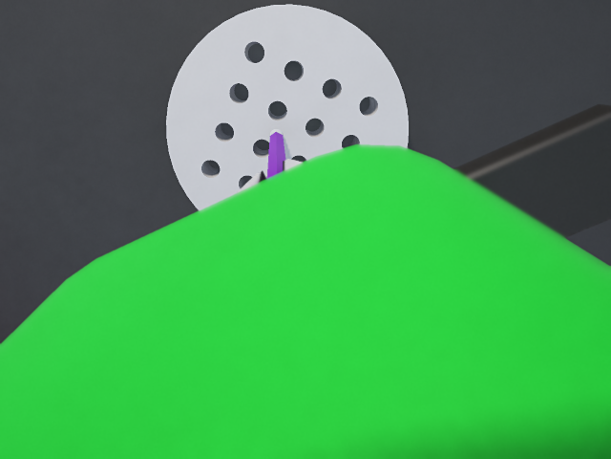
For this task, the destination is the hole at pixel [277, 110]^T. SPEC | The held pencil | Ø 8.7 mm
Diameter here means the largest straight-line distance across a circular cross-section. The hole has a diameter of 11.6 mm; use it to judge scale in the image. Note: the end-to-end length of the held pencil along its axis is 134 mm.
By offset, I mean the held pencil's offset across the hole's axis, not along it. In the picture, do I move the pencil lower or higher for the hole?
Move it higher in the picture.
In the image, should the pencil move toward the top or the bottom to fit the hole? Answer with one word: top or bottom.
top
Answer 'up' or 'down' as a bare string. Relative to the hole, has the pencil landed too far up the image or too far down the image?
down
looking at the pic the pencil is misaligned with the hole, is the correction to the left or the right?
to the right
